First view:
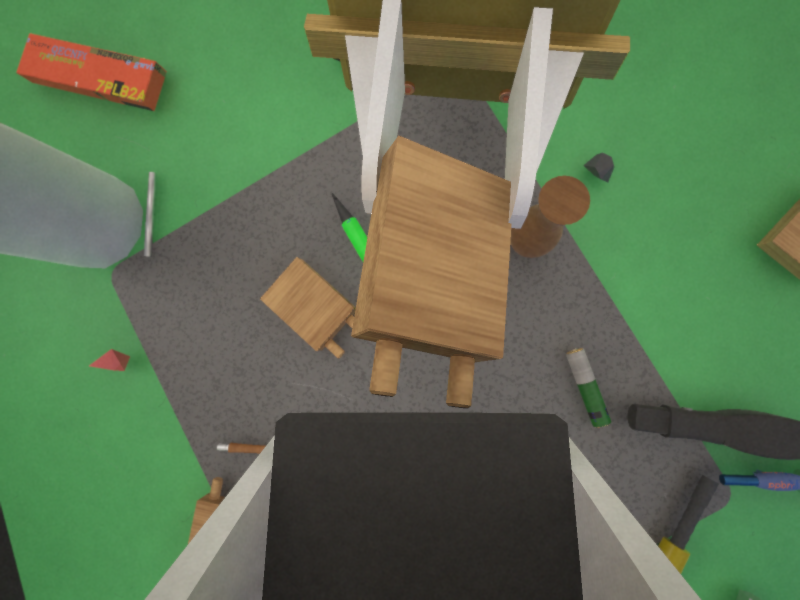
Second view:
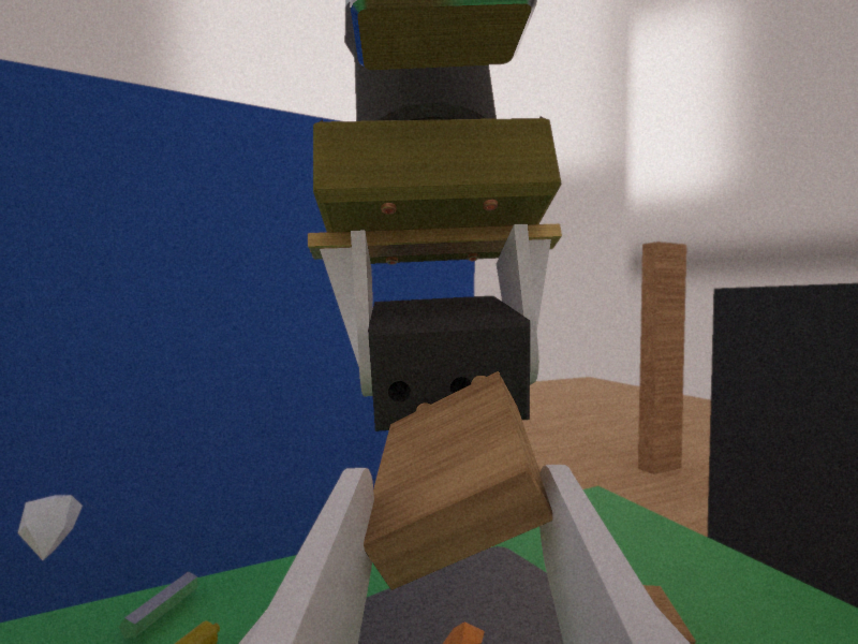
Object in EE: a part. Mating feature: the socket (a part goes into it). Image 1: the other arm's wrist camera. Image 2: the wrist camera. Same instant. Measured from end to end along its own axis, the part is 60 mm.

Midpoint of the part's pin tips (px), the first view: (421, 401)
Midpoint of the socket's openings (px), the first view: (452, 412)
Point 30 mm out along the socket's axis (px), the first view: (449, 282)
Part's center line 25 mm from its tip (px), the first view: (433, 296)
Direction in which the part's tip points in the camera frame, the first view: [-0.13, 0.95, -0.27]
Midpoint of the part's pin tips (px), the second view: (452, 397)
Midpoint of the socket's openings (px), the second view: (430, 389)
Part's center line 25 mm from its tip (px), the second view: (453, 436)
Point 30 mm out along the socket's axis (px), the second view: (440, 431)
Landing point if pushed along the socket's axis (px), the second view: (451, 394)
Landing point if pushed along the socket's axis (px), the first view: (421, 412)
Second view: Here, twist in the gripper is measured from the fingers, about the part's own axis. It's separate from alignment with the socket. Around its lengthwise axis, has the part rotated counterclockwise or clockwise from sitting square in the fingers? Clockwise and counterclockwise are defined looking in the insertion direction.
Counterclockwise
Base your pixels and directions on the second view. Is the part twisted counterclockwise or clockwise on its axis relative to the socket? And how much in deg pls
26.6° counterclockwise
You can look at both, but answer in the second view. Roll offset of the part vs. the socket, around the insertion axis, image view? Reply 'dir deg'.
ccw 26.6
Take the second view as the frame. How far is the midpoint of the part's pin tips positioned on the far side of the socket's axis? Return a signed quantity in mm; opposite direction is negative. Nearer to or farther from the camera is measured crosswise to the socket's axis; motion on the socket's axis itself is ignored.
4
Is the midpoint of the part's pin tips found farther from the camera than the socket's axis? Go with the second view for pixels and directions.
Yes
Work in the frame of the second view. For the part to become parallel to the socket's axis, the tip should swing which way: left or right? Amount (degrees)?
7.3° left
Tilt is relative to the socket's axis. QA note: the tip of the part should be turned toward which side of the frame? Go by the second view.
Left
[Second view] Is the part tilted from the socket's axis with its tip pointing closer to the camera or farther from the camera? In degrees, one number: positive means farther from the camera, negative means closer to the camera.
-0.2
